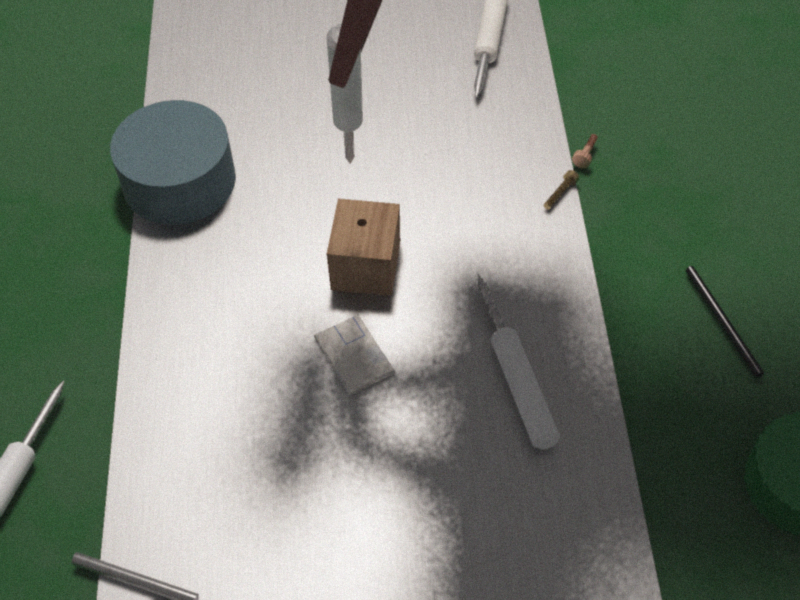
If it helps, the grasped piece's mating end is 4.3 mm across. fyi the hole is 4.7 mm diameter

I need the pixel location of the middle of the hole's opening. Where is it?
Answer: (361, 222)
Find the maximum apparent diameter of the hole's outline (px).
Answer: 10 px
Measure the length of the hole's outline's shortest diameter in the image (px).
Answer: 8 px
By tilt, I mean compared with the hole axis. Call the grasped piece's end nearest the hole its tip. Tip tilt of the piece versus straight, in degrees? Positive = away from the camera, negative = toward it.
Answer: +13°
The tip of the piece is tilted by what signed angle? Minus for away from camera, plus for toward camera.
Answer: -13°
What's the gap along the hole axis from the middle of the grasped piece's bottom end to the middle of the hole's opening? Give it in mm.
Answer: 41.1 mm
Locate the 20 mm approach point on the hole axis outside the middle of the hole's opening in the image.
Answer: (360, 194)
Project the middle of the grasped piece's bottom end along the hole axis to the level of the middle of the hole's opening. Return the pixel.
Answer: (354, 222)
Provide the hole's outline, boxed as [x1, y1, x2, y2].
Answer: [356, 218, 366, 226]
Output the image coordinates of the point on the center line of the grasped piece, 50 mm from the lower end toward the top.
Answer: (346, 102)
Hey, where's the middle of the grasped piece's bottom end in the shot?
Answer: (350, 163)
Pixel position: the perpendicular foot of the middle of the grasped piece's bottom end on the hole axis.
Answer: (357, 163)
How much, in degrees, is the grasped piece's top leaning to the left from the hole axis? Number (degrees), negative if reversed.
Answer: -1
